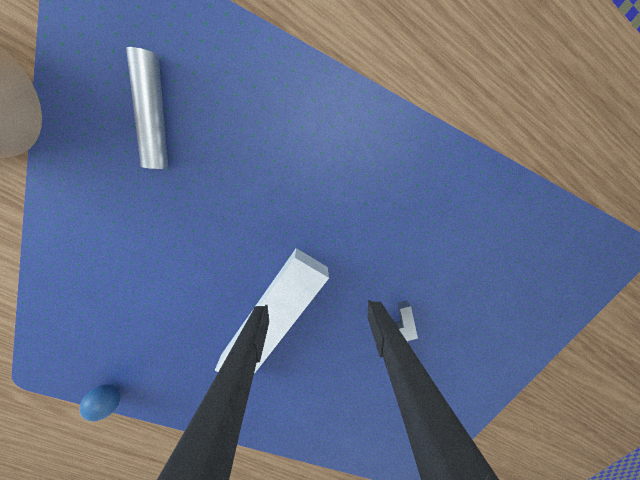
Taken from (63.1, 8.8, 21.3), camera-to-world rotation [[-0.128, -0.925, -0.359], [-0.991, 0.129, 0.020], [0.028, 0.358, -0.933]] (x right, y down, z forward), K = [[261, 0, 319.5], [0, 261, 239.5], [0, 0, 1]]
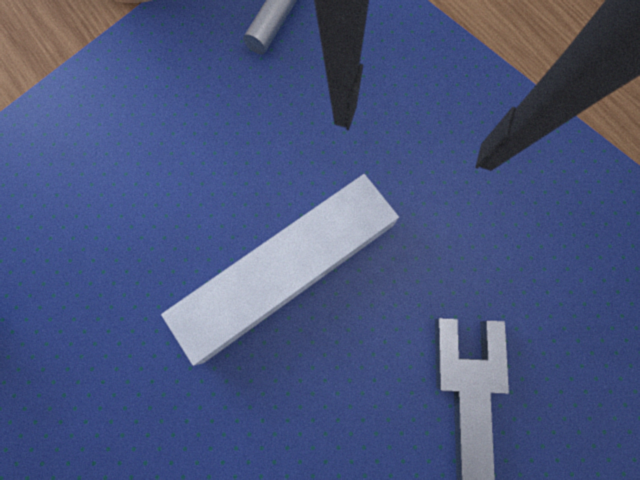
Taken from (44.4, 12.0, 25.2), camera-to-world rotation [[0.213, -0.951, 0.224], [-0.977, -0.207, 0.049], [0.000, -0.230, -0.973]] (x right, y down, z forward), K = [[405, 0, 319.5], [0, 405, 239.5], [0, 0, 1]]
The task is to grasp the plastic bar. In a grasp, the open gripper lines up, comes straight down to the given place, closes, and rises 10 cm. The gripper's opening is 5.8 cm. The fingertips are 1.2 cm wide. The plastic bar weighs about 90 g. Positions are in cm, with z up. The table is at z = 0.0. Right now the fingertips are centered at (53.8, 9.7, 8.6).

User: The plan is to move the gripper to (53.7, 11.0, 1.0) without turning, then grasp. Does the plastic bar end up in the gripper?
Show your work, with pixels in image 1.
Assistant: Open fingertips: (268, 261) and (335, 258)
Their height above the table: 1.0 cm
Way in: clear.
The fingers overlap it by 1.1 cm from their tips.
They meet a corner or a slope.
That's too steep for friction to hold.
Answer: No.
